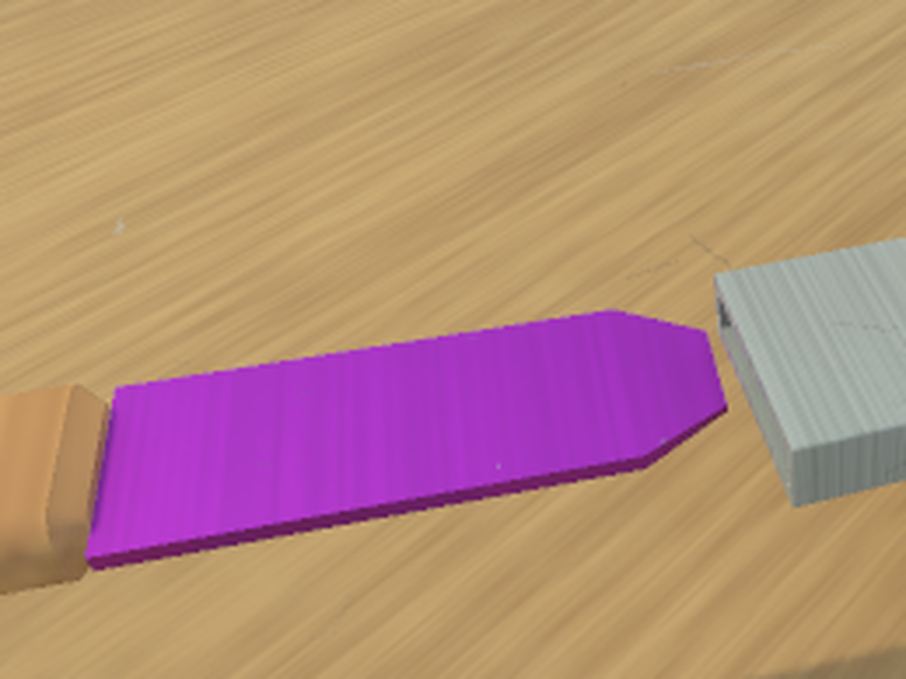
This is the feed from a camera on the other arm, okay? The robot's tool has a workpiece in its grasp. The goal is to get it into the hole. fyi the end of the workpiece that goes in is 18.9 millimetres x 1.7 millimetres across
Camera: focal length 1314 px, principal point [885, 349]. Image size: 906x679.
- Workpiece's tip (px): [716, 370]
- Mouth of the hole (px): [751, 384]
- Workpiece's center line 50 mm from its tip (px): [117, 472]
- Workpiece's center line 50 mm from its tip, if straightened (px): [112, 499]
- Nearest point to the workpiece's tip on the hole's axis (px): [738, 387]
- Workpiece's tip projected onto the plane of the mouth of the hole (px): [728, 367]
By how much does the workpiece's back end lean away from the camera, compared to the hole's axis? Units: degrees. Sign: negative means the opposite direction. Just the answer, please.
3
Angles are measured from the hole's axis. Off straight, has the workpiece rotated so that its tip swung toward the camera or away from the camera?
Toward the camera
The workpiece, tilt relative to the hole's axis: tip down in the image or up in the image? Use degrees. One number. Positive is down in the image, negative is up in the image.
2
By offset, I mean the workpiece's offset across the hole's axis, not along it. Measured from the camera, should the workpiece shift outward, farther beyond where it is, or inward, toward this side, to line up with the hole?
Inward
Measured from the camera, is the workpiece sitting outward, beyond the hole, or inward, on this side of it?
Outward
